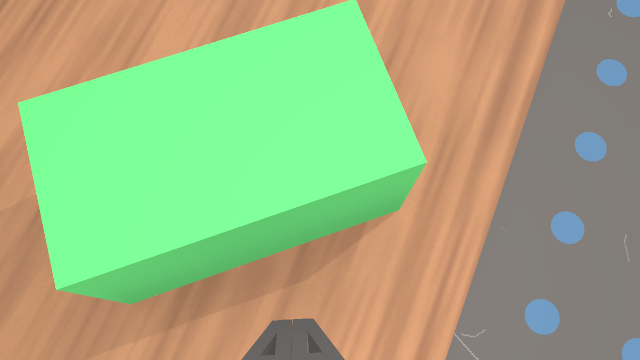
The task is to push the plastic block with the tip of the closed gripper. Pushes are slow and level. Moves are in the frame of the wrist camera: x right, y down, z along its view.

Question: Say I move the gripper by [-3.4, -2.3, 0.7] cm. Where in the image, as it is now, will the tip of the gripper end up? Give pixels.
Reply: [158, 229]

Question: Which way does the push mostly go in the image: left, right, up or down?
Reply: left

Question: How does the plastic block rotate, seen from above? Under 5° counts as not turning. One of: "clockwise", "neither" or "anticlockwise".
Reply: clockwise

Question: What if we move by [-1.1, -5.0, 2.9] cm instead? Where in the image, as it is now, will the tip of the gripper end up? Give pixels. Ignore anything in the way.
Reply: [261, 128]
